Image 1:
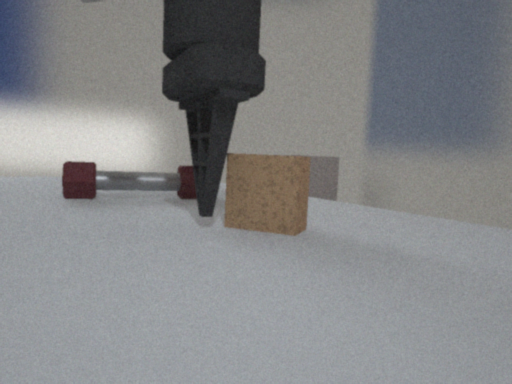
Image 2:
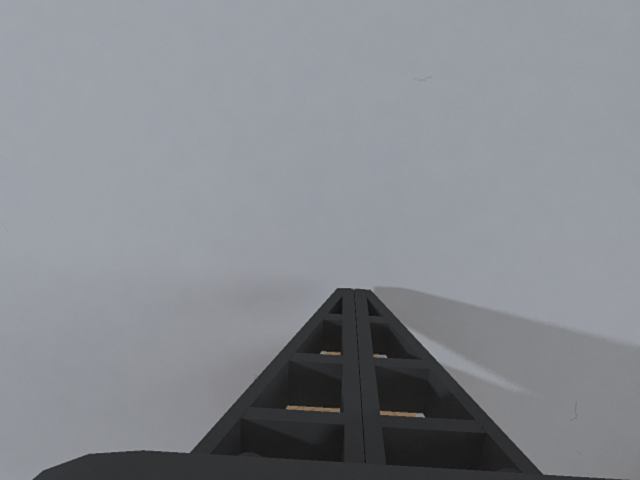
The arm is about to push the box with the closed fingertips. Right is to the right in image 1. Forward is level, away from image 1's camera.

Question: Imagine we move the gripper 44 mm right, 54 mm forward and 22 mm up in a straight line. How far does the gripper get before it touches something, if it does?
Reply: About 13 mm
